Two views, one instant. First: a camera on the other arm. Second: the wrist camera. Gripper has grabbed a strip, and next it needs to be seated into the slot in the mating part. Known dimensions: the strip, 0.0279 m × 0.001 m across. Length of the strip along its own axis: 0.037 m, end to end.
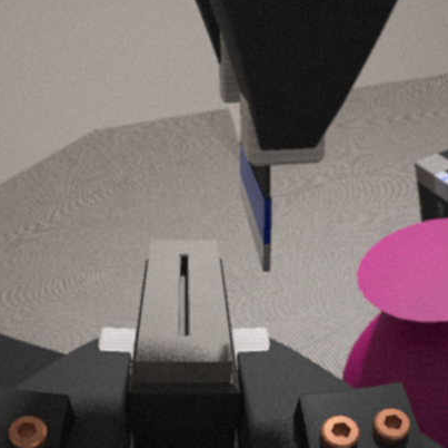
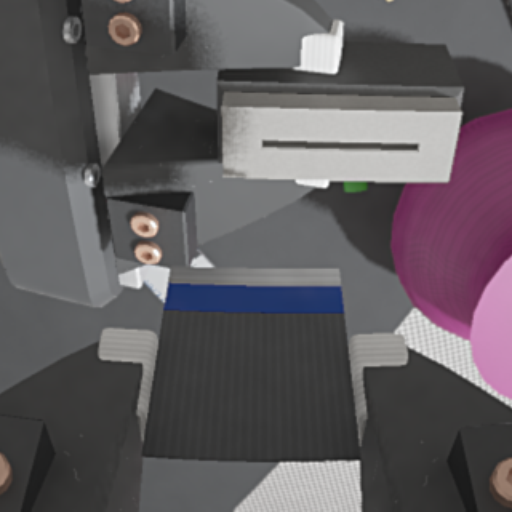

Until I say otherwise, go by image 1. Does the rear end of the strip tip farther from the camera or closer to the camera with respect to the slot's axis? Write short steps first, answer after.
If it were straight, the strip would be seen about 64° from end-on
It's seen about 65° from end-on
Its rear end leans 65 - 64 = 1° farther from the camera, so its leading end points closer to the camera
Final answer: Farther

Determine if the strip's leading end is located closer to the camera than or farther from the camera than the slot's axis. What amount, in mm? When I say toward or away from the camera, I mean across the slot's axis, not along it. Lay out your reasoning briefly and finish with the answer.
Image 1: leading end at [252, 226], slot at [184, 290]
Image 2: leading end at [254, 270], slot at [340, 146]
Let g be the gap along the axis, d the offset away from image 1's camera, and s the offset to the right in image 1
s ≈ 11.6 mm
In image 1 it looks 9.6 mm out along the axis: 0.83 g + 0.56 d - 0.04 s = 9.6
In image 2 it looks -15.9 mm across the axis (right is positive): 0.97 d - 0.22 s = -15.9
Solving: g = 21.4 mm, d = -13.8 mm
Final answer: 13.8 mm closer

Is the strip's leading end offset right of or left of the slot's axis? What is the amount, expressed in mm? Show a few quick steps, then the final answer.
Leading end at [252, 226], slot at [184, 290]
Gap along the axis ≈ 21.3 mm
Pushed straight in, it lands at [245, 334]
Its miss has a component of 62.5 px right
Scale that way ≈ 5.39 px/mm
Offset = 62.5 / 5.39 = 11.6 mm
Final answer: 11.6 mm right

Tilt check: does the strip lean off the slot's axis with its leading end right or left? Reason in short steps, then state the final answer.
Leading end at [252, 226]
10 mm back along its center line: [253, 164]
If it were straight, that would be at [256, 165]
The difference has a component of 3.1 px left
At about 6.76 px/mm, that's 3.1 / 6.76 = 0.5 mm
Its rear end leans asin(0.5 / 10) = 3° that way, so its leading end points right
Final answer: Right

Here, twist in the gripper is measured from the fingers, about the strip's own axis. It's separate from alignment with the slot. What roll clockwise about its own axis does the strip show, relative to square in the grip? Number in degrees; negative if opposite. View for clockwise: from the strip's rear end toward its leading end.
0
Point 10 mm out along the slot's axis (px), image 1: [184, 246]
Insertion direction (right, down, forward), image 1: [0.00, 0.97, 0.26]
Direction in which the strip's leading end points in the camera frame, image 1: [0.04, 0.97, 0.23]
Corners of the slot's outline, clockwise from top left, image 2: [261, 140], [418, 144], [417, 151], [261, 148]
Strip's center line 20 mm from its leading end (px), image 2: [252, 363]
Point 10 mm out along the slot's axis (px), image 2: [343, 180]
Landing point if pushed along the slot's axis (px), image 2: [259, 190]

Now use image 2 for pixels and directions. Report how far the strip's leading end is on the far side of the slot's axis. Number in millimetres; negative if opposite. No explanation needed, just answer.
9.8

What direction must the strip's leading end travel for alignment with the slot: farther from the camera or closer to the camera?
Closer

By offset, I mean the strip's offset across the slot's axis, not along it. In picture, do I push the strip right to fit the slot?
Yes

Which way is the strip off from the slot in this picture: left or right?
left
